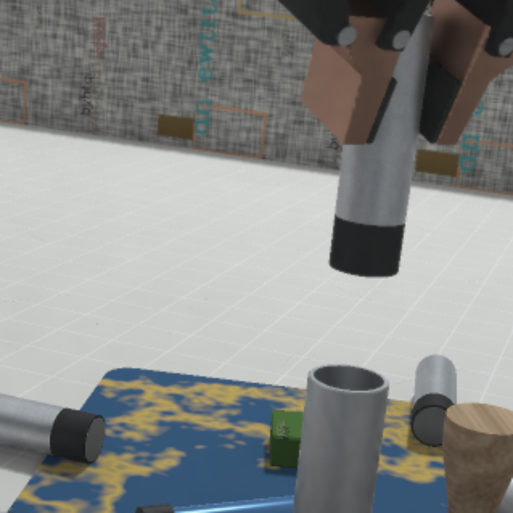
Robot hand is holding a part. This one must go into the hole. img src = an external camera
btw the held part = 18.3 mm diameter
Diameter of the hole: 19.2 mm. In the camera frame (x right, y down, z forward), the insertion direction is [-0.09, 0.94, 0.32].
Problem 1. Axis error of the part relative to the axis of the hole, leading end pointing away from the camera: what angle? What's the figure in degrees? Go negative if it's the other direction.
0.1
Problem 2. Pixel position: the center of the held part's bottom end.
[363, 268]
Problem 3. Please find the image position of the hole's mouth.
[348, 377]
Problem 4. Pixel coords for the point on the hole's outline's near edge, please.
[347, 390]
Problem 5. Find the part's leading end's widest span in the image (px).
70 px
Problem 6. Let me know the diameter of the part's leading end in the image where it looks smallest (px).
17 px
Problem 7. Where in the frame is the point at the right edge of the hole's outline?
[384, 382]
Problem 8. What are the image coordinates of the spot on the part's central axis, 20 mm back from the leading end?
[373, 193]
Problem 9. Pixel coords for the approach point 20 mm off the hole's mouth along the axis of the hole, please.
[357, 307]
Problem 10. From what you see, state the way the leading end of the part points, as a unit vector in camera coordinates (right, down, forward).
[-0.09, 0.94, 0.32]
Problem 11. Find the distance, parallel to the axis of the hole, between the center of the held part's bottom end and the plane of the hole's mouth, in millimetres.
30.5 mm
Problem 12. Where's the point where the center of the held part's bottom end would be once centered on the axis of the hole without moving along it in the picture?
[362, 268]
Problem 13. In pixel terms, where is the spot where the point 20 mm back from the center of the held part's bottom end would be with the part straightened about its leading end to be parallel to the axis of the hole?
[372, 193]
